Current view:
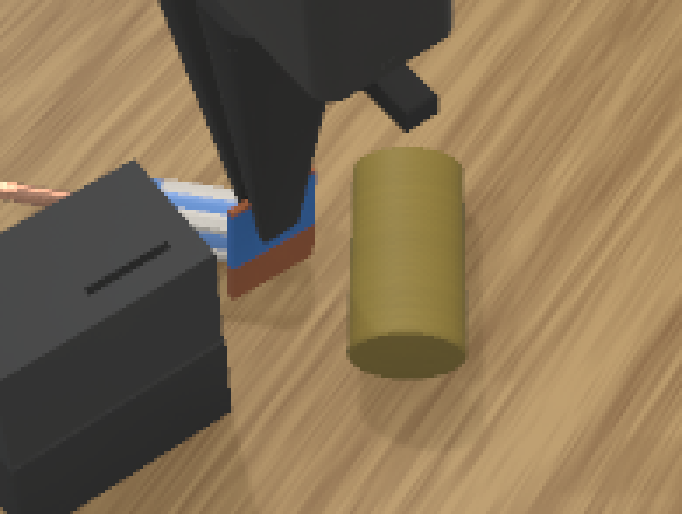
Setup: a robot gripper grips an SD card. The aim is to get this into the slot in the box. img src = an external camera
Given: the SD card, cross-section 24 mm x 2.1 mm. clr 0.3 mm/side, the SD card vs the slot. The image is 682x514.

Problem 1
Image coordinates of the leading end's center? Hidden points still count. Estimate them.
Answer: [271, 275]
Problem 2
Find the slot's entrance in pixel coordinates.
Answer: [128, 268]
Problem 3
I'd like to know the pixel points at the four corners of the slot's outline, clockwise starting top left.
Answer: [83, 289], [166, 241], [172, 247], [89, 295]
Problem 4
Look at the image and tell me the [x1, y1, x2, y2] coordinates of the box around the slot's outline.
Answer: [83, 241, 172, 295]
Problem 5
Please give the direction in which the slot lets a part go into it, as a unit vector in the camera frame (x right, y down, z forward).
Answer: [0.01, 0.77, 0.64]
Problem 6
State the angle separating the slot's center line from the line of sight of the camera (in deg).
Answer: 38°
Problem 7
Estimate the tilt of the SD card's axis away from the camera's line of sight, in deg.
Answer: 38°
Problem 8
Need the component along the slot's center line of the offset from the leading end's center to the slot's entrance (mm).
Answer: 13 mm
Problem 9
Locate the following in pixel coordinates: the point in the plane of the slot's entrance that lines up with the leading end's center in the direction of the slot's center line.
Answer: [273, 307]
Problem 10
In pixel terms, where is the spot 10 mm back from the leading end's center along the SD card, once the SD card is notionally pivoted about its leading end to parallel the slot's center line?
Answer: [269, 249]
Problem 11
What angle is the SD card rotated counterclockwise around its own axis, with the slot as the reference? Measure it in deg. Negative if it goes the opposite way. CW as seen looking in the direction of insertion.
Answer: 0
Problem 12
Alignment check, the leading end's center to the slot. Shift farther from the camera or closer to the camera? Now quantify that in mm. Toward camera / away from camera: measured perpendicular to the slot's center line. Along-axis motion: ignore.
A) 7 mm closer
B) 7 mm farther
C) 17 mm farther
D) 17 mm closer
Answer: C
